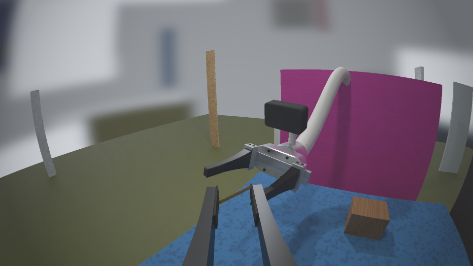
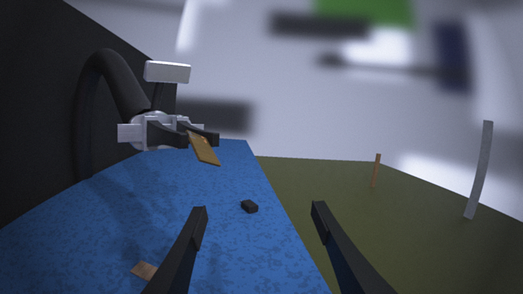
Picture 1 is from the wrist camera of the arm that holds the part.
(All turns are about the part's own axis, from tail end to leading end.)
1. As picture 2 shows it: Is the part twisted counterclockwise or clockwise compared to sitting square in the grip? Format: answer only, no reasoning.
Clockwise

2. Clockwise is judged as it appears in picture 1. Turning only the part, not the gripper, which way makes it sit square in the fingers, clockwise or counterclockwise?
Clockwise
